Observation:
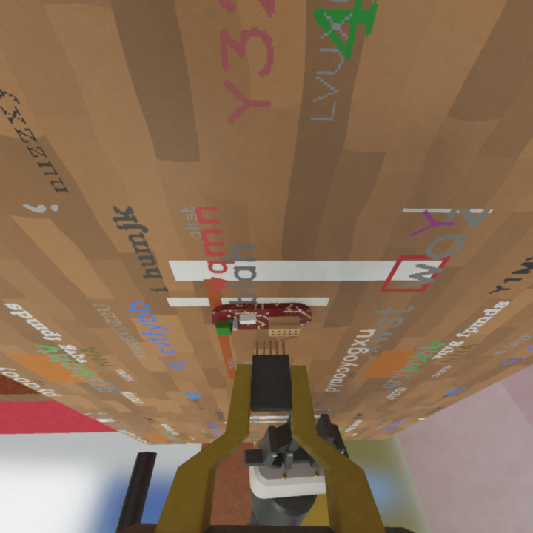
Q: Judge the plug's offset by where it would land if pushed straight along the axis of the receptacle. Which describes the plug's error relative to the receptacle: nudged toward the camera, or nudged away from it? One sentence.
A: It's nudged toward the camera.
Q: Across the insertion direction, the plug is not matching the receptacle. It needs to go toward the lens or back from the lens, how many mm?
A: Back from the lens, 11.8 mm.
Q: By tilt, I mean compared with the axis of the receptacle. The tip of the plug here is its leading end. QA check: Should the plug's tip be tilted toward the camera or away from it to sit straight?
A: The tip should be tilted 3° away from the camera.
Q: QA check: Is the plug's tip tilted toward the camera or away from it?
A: The tip is tilted 3° toward the camera.
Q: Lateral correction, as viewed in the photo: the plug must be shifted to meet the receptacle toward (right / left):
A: Right
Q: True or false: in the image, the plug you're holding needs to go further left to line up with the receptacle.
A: False
